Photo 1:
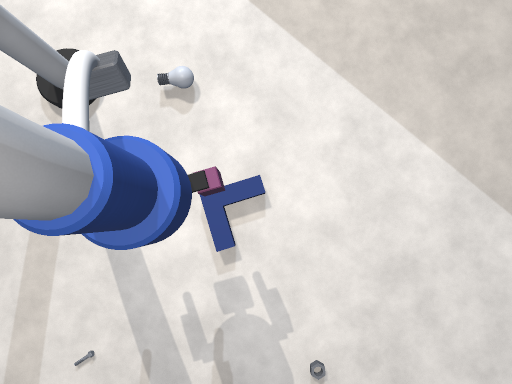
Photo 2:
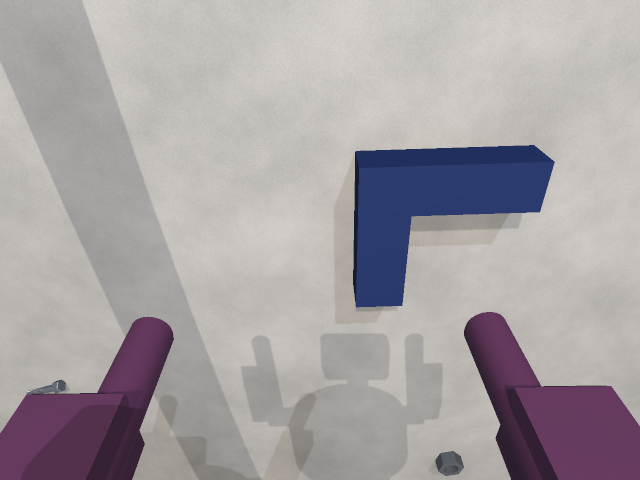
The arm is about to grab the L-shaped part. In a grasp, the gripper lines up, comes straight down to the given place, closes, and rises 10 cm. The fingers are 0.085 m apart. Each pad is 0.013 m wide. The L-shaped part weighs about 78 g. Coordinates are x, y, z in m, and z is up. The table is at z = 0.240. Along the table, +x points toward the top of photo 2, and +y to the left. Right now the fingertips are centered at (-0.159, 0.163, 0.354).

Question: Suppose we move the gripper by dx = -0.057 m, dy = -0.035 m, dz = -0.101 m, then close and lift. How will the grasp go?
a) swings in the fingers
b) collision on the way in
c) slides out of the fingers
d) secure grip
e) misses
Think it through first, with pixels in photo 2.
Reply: Open fingertips: (304, 273) and (452, 271)
Their height above the table: 0.013 m
Way in: clear.
The fingers overlap it by 0.009 m from their tips.
Width at the pads: 0.026 m
Once gripped, the pads press on it head-on.
Weight: about 78 g
Center of mass: (418, 211), 0.043 m horizontally from the middle of where it's gripped
The pads can hold that.
Answer: d
